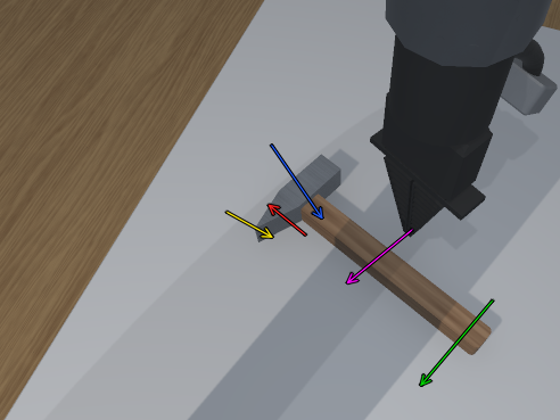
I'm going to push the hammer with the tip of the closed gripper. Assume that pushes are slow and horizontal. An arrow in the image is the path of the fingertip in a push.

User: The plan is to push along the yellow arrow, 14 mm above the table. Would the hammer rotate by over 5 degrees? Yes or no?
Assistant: Yes
